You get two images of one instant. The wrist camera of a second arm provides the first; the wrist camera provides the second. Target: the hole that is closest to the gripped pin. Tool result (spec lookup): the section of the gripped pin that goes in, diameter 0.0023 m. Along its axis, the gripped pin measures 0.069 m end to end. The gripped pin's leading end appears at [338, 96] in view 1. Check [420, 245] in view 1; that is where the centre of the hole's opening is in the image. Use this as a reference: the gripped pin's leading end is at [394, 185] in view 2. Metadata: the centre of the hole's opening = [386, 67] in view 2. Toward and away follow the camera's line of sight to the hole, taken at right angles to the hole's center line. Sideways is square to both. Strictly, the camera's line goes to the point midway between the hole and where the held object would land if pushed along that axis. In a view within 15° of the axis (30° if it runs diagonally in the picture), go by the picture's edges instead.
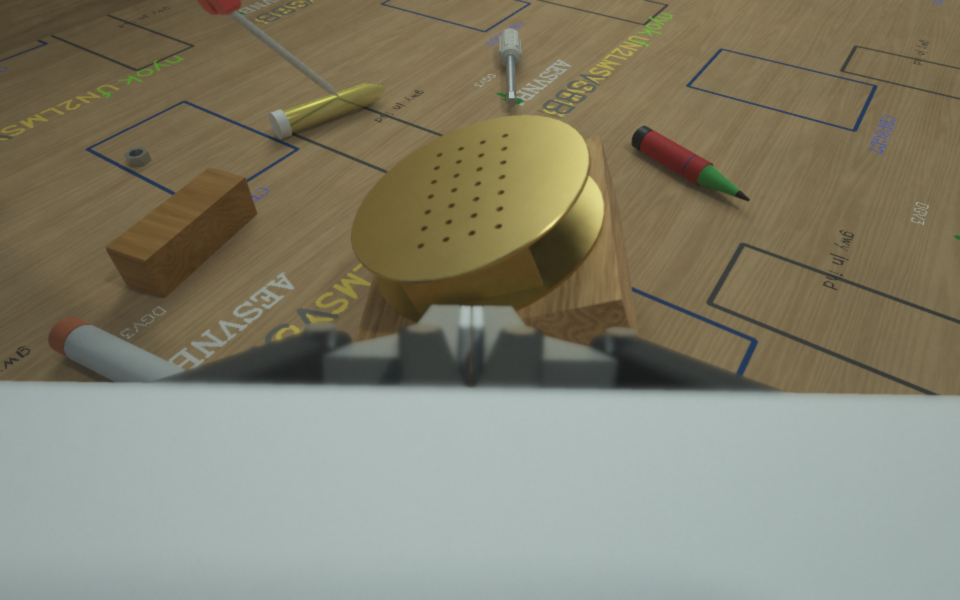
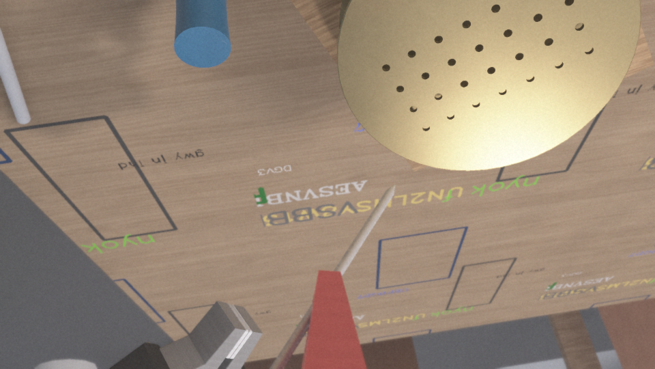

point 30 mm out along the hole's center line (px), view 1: [384, 181]
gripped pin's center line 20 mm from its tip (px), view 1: [286, 55]
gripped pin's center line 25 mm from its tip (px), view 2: [355, 246]
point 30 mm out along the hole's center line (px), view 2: [388, 116]
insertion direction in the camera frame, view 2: [0.06, -0.66, 0.75]
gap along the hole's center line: 6.25 cm
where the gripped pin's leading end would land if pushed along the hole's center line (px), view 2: [388, 68]
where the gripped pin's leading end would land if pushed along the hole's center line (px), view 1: [422, 244]
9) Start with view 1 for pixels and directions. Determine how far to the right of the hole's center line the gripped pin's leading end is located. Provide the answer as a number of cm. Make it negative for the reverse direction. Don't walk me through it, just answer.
0.07
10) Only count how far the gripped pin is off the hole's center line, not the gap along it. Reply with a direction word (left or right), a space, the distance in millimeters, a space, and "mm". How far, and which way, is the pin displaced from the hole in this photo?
right 0.7 mm
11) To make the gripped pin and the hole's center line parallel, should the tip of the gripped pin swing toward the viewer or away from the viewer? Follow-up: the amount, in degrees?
toward, 13°
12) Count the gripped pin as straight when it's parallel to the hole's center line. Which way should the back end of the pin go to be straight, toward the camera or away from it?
Away from the camera, by 13°.
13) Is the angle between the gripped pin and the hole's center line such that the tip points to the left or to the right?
right
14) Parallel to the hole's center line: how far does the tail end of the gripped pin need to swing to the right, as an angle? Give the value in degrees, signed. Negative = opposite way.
21
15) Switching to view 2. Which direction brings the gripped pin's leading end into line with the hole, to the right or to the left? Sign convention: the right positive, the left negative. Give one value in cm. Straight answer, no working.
-0.07
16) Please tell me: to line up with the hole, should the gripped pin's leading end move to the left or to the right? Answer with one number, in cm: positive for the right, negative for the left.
-0.07
